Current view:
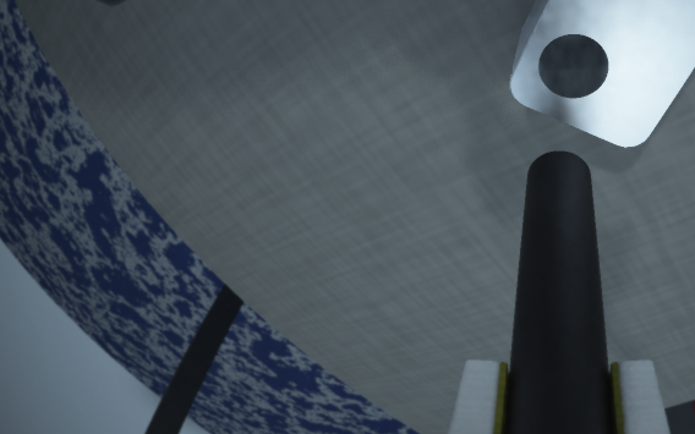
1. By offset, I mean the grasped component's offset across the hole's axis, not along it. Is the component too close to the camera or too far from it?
Too far
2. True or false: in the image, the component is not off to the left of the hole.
False
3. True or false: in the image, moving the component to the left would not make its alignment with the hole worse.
False
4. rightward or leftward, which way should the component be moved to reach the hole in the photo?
rightward
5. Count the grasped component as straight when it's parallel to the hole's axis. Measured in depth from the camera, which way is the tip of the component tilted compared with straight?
Away from the camera
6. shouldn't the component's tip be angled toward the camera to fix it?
yes
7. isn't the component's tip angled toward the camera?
no
